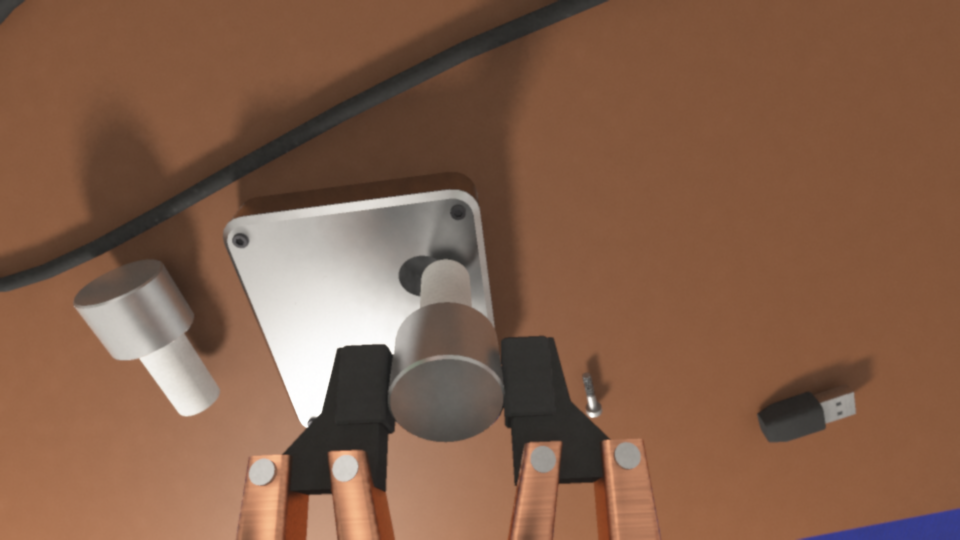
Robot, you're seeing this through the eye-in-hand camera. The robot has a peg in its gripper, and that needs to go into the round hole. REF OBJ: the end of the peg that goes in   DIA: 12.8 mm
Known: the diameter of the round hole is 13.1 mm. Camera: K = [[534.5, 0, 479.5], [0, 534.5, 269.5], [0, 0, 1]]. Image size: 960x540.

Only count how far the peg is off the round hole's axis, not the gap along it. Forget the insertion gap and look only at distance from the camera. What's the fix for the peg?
Move it away from the camera.
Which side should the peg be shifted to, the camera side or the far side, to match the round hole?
The far side, 1.1 mm.
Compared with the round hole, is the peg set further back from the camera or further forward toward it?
Further forward
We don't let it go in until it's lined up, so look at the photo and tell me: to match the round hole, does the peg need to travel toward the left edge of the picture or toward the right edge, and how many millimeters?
Toward the left edge, 6.2 mm
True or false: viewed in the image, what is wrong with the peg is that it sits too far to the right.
True
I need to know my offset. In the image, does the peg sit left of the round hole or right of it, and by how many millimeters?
Right of it, 6.2 mm
